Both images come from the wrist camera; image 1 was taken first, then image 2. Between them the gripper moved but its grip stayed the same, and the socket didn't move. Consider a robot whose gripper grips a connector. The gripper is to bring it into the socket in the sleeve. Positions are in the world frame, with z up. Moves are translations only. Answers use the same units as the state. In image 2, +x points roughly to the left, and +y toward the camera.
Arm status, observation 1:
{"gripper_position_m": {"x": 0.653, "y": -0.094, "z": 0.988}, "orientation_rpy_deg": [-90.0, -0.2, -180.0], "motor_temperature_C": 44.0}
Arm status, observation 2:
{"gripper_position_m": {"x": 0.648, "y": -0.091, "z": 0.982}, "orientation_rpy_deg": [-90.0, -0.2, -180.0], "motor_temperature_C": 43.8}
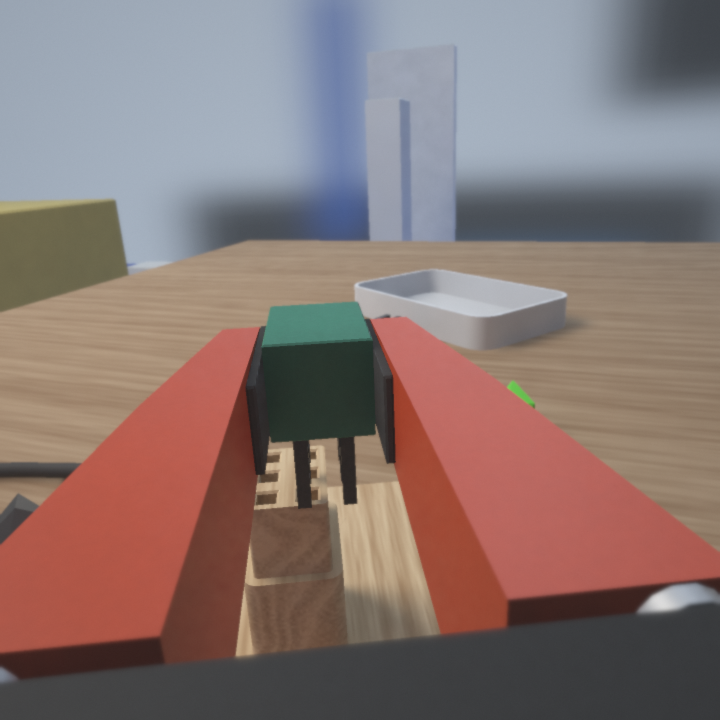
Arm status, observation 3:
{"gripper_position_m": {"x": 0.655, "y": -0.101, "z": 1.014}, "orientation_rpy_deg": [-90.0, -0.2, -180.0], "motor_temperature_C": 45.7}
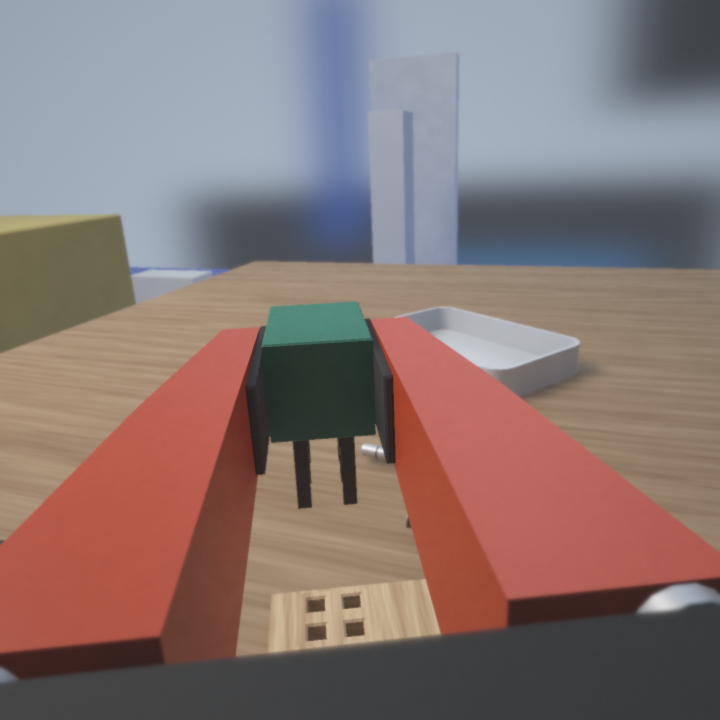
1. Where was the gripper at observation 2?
{"x": 0.648, "y": -0.091, "z": 0.982}

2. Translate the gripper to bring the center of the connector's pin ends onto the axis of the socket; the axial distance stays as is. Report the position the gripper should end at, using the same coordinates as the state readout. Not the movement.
{"x": 0.655, "y": -0.101, "z": 1.014}

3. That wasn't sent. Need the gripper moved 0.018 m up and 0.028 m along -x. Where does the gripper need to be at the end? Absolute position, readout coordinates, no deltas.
{"x": 0.627, "y": -0.101, "z": 1.032}
